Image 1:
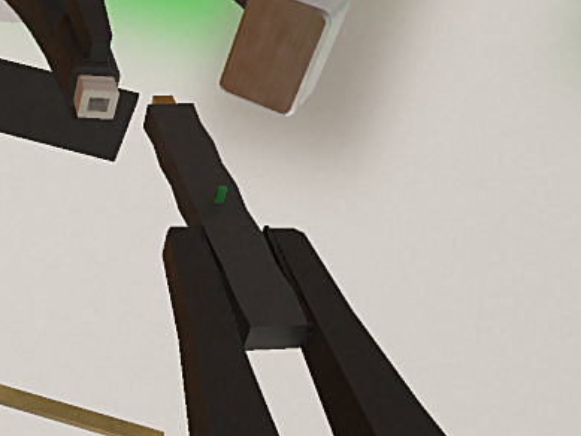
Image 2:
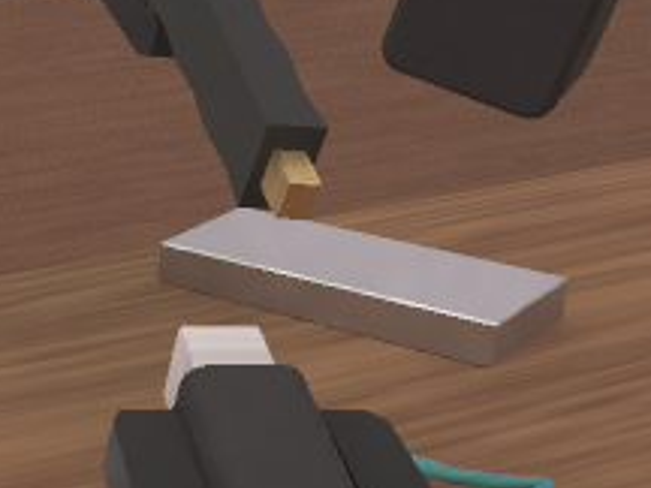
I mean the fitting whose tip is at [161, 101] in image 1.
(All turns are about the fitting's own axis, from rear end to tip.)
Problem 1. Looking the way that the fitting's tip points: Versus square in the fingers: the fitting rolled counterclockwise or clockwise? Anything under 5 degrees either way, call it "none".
none
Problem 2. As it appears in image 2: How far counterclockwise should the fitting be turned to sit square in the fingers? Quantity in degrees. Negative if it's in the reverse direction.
0
